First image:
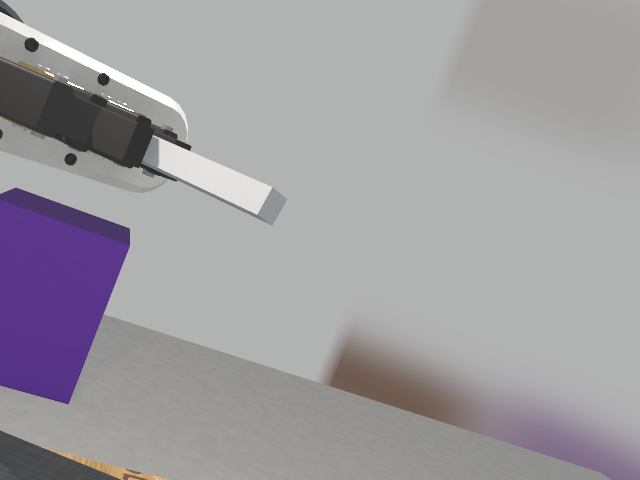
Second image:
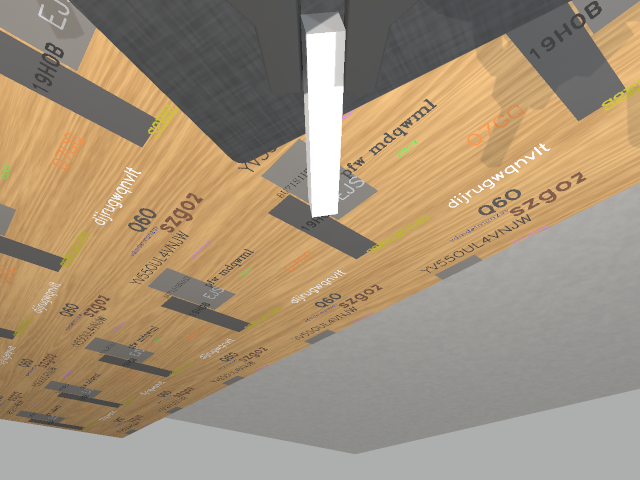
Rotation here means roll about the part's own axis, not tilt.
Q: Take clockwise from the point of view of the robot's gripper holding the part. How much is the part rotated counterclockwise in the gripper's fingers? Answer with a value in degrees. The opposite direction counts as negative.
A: +10
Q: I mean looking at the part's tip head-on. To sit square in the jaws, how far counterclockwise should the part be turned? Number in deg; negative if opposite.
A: +10
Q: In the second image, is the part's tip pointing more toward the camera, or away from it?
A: Away
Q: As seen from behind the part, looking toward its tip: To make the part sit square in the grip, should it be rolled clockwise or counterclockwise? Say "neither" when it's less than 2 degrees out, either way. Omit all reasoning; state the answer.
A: Clockwise
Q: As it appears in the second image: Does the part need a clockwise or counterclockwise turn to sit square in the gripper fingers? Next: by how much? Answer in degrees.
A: 10 degrees clockwise
